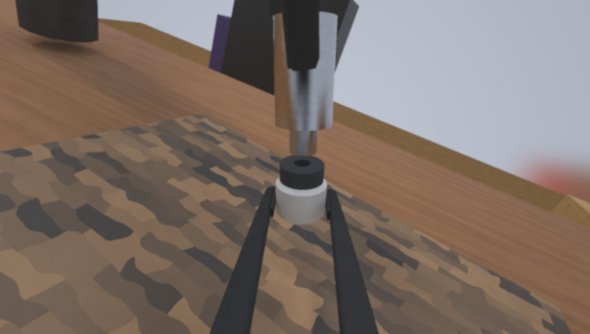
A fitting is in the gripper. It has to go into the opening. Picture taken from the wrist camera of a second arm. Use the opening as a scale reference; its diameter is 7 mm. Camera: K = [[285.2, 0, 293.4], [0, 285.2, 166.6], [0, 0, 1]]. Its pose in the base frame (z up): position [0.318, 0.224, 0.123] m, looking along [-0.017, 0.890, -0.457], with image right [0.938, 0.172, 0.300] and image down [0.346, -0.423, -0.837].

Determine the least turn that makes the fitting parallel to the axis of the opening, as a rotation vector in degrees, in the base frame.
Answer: [6, 2, 2]

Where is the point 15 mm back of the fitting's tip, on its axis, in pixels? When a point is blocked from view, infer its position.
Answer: (304, 82)

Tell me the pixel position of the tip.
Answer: (303, 152)

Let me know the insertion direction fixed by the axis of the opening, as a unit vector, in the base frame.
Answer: [0.28, 0.00, -0.96]

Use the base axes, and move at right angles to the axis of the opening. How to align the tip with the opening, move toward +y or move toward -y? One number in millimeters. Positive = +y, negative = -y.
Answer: 45

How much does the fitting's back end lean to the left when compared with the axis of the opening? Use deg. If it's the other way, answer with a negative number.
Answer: 2

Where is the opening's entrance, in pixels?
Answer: (302, 163)

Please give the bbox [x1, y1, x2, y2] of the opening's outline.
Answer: [293, 159, 310, 166]

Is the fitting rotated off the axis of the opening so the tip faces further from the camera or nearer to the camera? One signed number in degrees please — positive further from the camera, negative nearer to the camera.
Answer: -6

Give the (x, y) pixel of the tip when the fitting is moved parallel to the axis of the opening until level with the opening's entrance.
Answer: (299, 236)

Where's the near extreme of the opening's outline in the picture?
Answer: (302, 166)

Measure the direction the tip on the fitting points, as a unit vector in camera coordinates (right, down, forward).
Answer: [0.00, 0.94, 0.33]

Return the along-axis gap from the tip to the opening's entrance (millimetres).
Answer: 24 mm

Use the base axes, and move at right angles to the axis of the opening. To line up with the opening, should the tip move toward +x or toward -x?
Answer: -x

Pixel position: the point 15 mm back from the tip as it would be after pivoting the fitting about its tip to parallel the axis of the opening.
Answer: (306, 83)

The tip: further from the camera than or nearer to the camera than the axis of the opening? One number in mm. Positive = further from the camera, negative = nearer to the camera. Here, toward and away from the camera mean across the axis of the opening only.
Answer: -45
